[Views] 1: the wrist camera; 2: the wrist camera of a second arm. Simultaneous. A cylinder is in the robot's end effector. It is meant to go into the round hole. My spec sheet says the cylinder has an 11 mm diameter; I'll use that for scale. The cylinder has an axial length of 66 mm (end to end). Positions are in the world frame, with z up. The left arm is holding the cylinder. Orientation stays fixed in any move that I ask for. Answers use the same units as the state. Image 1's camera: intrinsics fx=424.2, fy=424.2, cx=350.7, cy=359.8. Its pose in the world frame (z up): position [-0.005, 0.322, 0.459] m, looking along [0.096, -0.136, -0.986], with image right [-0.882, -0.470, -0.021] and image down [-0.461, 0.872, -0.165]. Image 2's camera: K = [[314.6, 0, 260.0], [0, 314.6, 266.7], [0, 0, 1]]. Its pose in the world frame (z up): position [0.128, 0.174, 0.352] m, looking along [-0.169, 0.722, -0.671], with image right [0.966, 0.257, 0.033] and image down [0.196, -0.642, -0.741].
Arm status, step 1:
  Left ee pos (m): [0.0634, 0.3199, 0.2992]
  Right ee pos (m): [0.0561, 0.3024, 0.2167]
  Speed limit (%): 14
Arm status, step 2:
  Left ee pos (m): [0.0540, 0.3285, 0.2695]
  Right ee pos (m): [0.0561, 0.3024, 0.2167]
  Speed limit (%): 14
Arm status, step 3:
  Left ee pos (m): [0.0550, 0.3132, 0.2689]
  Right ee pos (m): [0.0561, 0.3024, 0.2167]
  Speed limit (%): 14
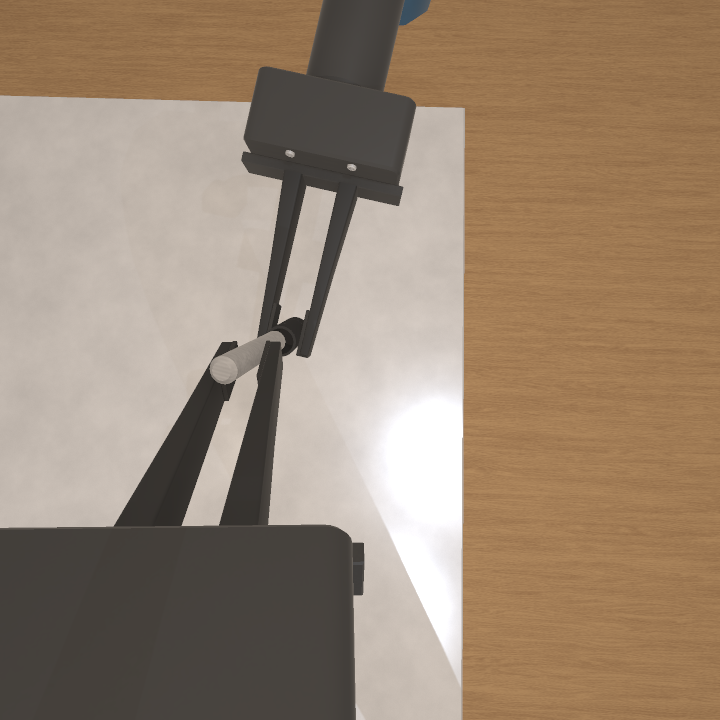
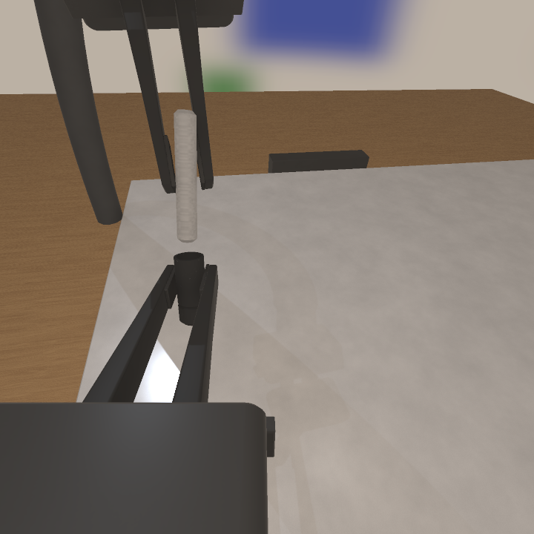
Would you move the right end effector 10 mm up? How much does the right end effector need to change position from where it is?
[0.0000, 0.0000, 0.0100]
